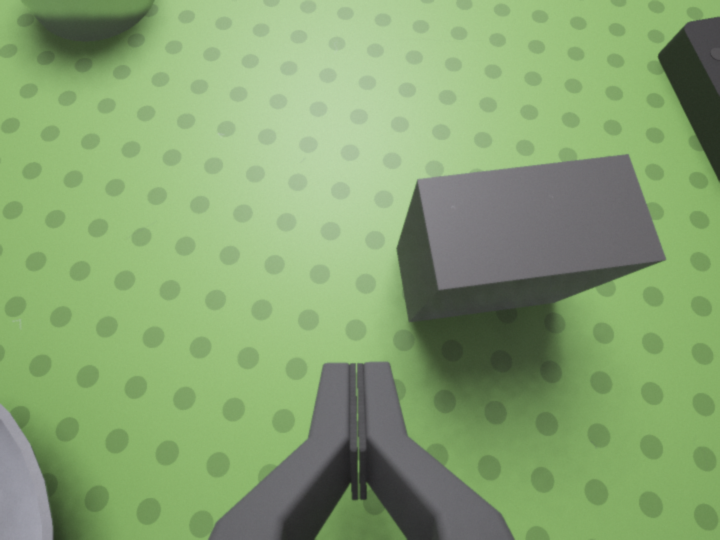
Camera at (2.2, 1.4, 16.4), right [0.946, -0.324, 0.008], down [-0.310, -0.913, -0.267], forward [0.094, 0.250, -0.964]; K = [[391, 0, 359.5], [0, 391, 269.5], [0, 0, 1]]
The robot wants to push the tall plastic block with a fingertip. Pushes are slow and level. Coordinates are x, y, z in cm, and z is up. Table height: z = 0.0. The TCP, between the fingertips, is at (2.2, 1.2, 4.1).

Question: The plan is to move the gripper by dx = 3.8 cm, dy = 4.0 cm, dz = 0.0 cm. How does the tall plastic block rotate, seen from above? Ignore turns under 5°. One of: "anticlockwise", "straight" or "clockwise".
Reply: clockwise

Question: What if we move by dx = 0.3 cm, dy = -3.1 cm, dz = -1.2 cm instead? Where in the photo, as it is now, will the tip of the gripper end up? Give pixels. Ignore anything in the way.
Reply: (397, 479)

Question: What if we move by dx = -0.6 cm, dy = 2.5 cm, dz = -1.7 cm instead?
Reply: (317, 322)

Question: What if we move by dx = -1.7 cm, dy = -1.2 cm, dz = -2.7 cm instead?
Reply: (323, 432)
